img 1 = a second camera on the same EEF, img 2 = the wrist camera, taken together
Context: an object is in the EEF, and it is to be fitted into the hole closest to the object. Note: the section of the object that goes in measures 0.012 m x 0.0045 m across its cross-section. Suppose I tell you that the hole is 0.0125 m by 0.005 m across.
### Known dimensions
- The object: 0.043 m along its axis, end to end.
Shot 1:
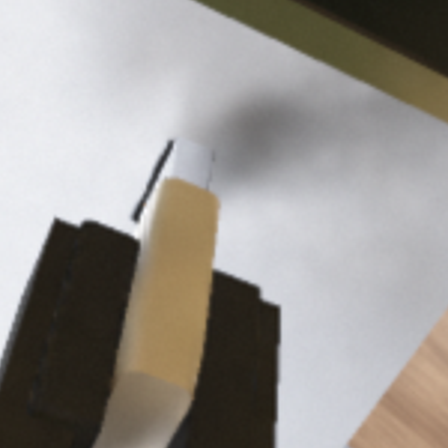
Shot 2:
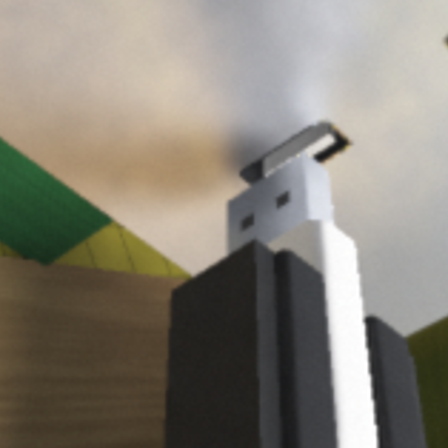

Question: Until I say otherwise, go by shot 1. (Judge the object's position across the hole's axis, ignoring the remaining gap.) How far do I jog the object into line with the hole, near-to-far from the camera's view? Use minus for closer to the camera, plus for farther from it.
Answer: +2.7 mm

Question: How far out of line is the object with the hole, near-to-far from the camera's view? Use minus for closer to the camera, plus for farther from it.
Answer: -2.7 mm

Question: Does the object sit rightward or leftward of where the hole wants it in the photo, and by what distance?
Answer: Rightward, 0.8 mm

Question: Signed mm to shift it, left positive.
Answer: 0.8 mm

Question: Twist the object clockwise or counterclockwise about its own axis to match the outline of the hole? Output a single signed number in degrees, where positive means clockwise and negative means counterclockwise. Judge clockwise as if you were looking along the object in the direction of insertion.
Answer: 1
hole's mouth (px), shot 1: (168, 188)
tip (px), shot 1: (177, 183)
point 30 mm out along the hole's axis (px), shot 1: (139, 345)
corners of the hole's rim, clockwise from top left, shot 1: (169, 139), (209, 156), (168, 235), (130, 219)
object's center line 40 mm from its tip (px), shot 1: (134, 413)
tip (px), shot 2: (276, 186)
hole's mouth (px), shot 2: (295, 158)
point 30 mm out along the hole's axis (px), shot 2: (308, 368)
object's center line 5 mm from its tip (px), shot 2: (277, 217)
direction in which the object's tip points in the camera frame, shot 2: [0.02, -0.72, 0.69]
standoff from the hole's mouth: 2.8 mm
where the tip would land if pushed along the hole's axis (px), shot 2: (275, 170)
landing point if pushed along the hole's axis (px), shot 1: (179, 171)
